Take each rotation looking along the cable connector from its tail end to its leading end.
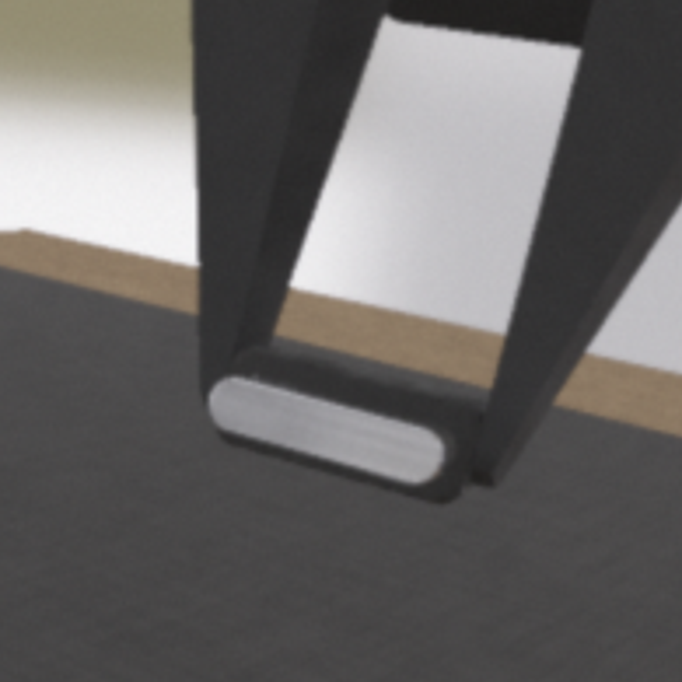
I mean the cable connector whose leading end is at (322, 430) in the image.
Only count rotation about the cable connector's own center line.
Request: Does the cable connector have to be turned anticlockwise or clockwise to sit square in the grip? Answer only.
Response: Clockwise
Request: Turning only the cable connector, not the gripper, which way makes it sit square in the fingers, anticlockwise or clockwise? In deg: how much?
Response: 2° clockwise
